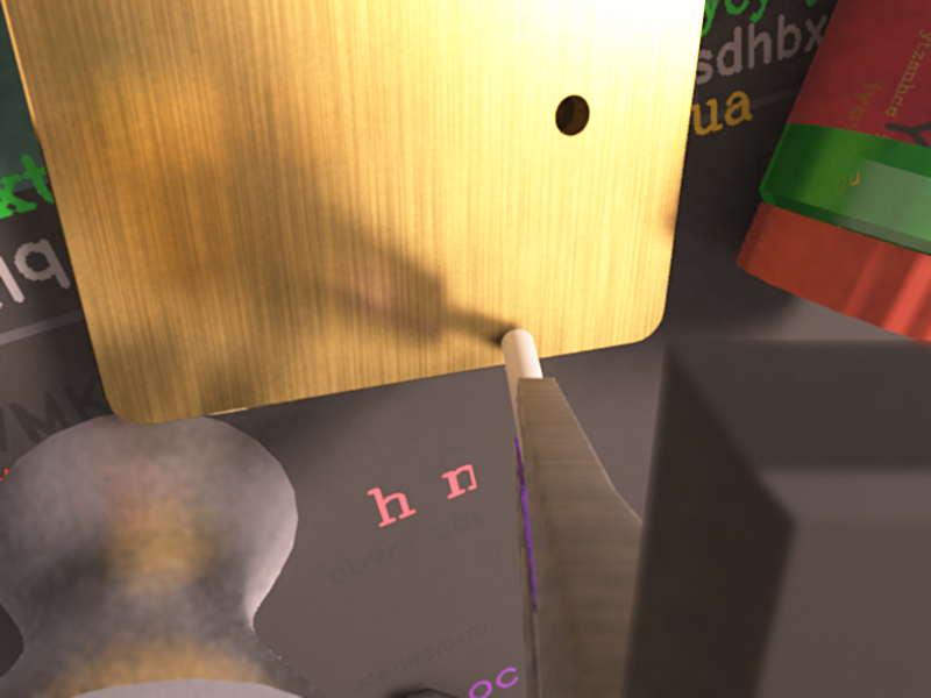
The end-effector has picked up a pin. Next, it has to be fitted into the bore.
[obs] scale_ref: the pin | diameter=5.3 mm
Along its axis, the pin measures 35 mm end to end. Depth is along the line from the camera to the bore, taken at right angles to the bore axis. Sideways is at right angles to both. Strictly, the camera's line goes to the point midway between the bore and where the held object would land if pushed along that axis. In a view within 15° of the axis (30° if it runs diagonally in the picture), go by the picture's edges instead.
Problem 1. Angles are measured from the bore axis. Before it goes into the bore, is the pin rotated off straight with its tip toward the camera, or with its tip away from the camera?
It's rotated with its tip away from the camera.

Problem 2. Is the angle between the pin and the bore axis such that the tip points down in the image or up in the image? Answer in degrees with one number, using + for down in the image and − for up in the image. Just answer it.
-13.6

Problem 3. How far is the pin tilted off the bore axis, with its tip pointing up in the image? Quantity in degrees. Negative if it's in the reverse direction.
13.6

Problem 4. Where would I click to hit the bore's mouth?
[572, 115]

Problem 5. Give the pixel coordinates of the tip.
[516, 341]

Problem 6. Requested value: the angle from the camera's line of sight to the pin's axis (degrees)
30.6 deg

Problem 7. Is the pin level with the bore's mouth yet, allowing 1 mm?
Yes

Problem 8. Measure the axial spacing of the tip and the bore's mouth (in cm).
0.1 cm

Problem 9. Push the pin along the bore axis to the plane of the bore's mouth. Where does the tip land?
[515, 339]

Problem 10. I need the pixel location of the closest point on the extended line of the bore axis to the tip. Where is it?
[574, 116]

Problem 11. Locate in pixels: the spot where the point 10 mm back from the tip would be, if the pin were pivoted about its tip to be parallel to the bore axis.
[542, 366]
